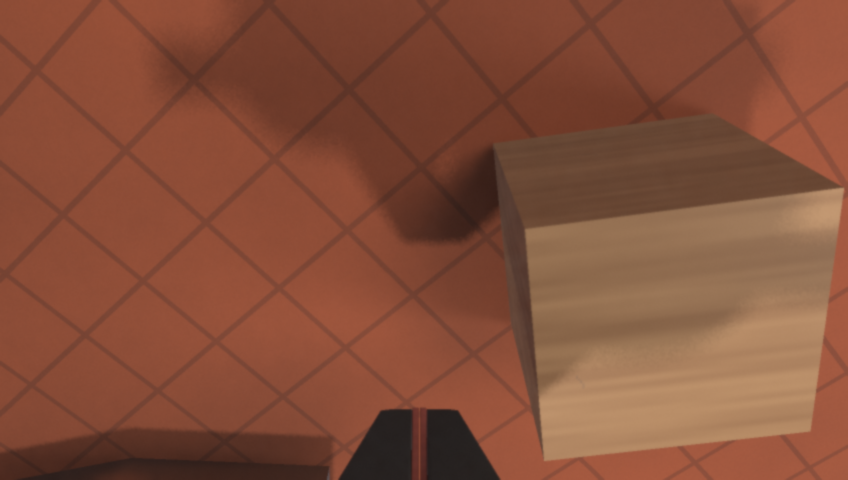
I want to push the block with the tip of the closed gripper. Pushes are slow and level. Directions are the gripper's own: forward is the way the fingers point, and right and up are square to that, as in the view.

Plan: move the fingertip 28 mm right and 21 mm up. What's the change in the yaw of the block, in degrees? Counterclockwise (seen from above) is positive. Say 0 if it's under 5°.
-9

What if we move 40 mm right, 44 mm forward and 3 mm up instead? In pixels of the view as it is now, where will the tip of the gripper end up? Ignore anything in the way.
(574, 296)

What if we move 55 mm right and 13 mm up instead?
(707, 364)

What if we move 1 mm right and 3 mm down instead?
(425, 430)
